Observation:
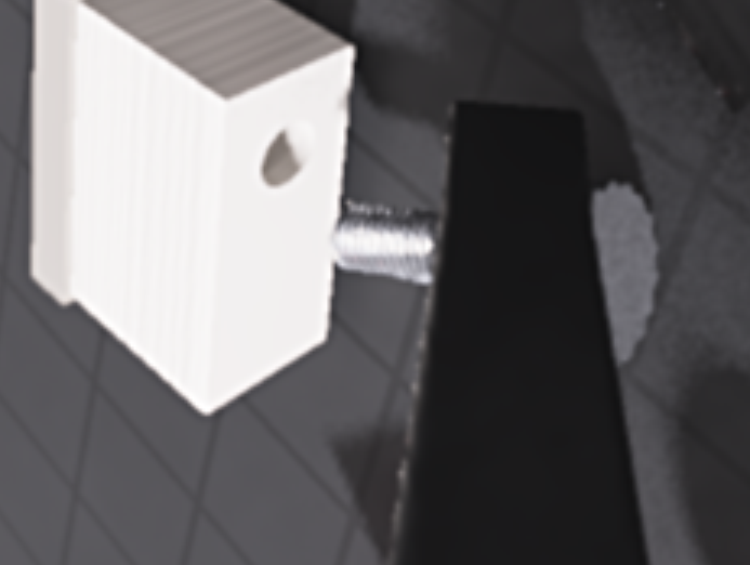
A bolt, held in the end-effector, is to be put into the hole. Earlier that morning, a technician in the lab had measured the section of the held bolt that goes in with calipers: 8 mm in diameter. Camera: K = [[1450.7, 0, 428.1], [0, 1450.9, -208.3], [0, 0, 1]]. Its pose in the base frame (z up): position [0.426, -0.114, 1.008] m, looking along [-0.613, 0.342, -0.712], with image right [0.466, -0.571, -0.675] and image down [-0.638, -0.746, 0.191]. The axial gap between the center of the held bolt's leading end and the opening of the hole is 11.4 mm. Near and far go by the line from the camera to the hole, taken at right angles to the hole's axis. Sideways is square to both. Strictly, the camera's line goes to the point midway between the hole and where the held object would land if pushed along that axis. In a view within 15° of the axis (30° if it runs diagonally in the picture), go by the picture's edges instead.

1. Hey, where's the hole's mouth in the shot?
[287, 154]

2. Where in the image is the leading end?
[349, 234]

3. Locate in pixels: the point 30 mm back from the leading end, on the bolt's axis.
[561, 267]

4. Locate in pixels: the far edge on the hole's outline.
[304, 167]

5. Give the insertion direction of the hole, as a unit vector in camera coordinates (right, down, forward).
[-0.73, -0.31, 0.61]

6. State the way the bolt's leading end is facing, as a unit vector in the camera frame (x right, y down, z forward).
[-0.79, 0.07, 0.60]

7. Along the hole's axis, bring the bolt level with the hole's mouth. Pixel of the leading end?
[286, 189]

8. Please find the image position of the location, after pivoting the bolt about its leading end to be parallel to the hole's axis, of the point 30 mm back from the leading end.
[543, 371]

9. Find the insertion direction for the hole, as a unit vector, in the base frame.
[-0.52, 0.86, 0.00]

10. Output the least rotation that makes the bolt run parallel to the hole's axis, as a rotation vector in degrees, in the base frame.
[-6, -4, -21]

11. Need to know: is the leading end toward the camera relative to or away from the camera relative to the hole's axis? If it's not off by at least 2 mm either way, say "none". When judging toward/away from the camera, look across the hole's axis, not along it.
Away

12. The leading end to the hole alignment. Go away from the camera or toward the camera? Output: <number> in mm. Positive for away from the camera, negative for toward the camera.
-3.9

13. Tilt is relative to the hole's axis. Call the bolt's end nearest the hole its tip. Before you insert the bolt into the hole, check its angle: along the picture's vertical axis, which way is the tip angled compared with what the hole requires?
Down

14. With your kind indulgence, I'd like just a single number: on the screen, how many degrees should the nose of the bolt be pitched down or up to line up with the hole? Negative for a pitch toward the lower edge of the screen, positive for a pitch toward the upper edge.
+19.4°

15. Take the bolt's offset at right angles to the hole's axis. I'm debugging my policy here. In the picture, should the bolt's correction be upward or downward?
Upward
